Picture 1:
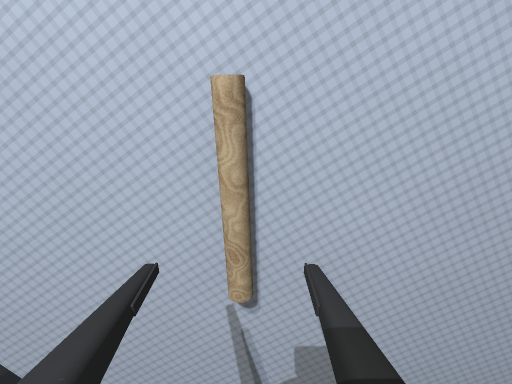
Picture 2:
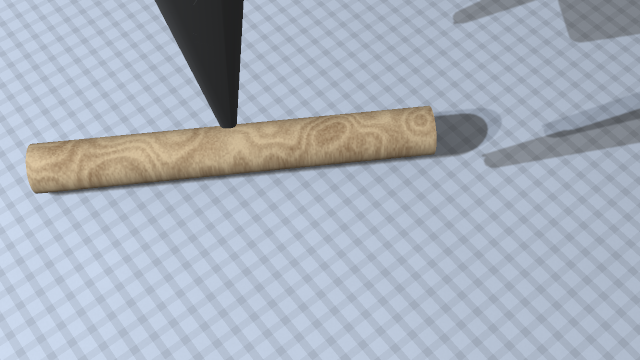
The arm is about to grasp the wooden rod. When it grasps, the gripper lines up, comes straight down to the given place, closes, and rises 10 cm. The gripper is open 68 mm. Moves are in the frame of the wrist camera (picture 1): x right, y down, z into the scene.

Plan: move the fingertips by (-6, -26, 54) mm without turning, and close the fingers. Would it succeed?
No.

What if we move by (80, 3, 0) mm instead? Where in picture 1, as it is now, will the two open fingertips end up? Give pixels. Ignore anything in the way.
(329, 272) and (473, 273)

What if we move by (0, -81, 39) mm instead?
(182, 118) and (292, 119)

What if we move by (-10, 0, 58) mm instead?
(176, 242) and (273, 242)

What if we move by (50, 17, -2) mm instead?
(265, 305) and (412, 306)
